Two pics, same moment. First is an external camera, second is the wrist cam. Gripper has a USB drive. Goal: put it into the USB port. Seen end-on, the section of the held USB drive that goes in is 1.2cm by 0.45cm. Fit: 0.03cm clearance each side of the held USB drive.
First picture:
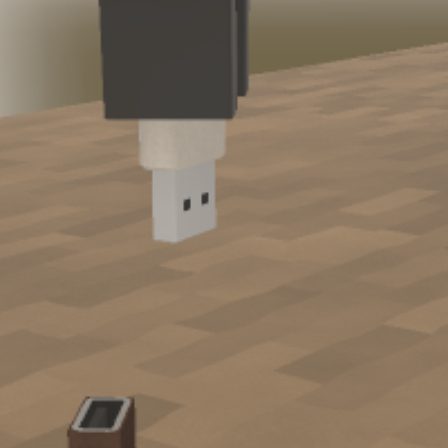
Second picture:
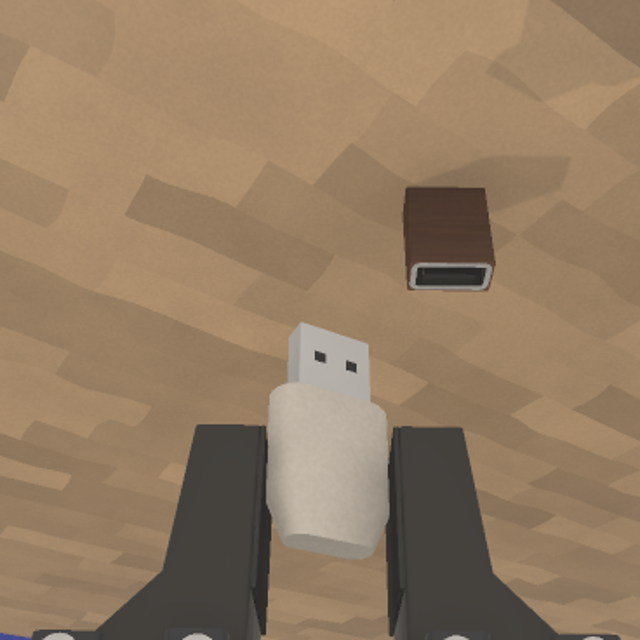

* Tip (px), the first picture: [185, 234]
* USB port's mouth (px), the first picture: [102, 414]
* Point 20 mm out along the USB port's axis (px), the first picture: [97, 288]
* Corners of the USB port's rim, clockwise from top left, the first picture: [92, 399], [125, 400], [111, 429], [77, 428]
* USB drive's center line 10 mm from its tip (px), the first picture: [183, 174]
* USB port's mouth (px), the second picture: [450, 276]
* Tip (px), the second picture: [329, 339]
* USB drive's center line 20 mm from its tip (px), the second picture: [328, 450]
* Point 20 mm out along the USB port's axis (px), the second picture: [459, 364]
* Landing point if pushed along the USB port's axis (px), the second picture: [330, 233]
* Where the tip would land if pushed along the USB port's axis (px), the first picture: [187, 368]
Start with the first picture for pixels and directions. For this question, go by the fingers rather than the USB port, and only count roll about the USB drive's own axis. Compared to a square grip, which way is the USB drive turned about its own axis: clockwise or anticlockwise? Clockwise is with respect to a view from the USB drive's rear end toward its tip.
Clockwise
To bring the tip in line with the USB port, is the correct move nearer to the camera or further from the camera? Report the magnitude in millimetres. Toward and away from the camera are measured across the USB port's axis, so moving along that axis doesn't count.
Nearer, 20 mm
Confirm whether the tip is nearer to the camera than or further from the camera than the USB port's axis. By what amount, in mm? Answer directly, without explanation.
Further, 20 mm
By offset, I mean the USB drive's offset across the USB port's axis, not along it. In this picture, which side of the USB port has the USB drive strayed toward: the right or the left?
It has strayed toward the right.
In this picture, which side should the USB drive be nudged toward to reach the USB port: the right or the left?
It should be nudged toward the left.
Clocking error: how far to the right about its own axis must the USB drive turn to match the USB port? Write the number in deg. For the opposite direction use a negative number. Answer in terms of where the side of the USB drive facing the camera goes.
27
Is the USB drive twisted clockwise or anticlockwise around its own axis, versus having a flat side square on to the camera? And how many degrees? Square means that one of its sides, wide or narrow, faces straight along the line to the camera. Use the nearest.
Clockwise, 34 degrees
